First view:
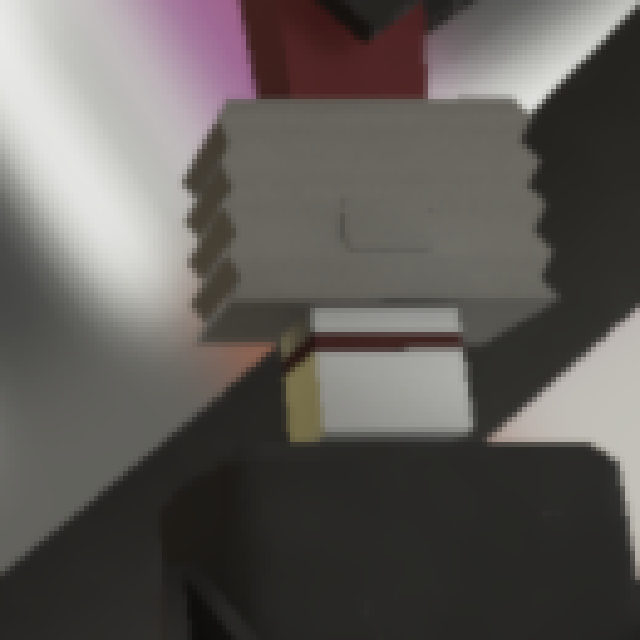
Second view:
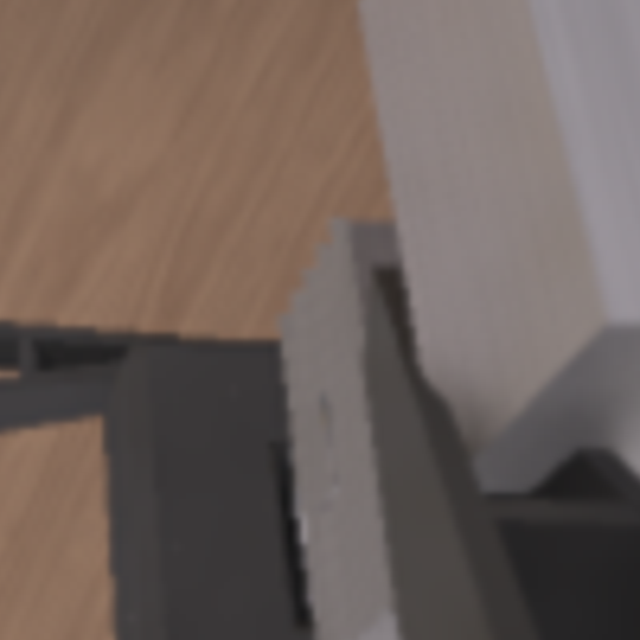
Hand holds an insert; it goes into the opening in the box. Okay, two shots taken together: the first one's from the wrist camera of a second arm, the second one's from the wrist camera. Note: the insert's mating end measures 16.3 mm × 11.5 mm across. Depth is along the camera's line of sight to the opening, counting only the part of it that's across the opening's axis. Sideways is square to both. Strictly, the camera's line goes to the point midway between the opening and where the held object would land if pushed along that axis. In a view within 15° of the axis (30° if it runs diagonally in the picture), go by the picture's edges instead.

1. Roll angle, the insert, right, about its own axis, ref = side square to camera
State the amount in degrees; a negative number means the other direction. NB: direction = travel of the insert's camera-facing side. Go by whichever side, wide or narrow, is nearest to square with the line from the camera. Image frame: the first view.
22
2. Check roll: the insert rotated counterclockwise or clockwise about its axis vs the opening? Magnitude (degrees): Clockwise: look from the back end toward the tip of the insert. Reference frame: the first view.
0 degrees
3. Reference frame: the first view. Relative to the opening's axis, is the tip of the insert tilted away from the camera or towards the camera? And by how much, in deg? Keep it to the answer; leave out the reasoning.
0 degrees
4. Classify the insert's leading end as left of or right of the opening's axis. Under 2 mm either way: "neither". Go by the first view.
neither
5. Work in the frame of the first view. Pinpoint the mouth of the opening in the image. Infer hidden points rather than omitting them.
[375, 479]
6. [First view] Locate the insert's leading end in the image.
[378, 443]
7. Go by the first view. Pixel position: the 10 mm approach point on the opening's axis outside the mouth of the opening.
[366, 393]
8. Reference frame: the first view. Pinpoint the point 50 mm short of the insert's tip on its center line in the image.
[334, 47]
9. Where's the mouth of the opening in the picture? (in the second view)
[350, 535]
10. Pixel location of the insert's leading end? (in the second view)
[352, 528]
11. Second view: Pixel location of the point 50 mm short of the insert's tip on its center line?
[515, 345]
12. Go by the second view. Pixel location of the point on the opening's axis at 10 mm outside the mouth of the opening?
[376, 507]
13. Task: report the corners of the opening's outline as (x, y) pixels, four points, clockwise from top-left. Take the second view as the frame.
[277, 448], [401, 453], [428, 627], [297, 621]
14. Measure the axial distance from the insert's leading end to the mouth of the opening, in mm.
3.9 mm
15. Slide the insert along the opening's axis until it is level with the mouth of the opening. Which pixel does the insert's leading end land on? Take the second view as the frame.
[342, 539]
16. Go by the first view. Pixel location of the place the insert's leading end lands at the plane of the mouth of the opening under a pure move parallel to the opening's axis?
[382, 477]
